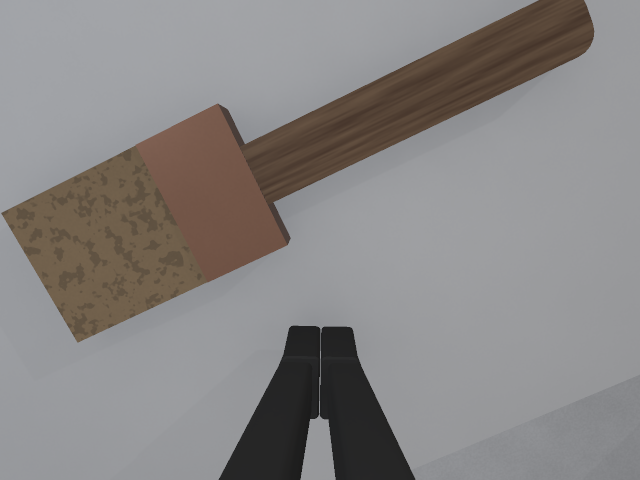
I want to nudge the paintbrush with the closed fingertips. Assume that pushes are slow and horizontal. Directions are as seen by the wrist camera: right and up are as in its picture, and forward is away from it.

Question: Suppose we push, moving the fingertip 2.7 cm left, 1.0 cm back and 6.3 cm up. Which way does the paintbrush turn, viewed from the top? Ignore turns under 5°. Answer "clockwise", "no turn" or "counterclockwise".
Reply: clockwise

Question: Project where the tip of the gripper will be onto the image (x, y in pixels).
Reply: (226, 145)

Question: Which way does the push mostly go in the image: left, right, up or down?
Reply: up

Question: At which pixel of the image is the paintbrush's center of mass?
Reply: (253, 177)

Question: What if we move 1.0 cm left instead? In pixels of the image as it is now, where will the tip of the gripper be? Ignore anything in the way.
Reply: (288, 352)
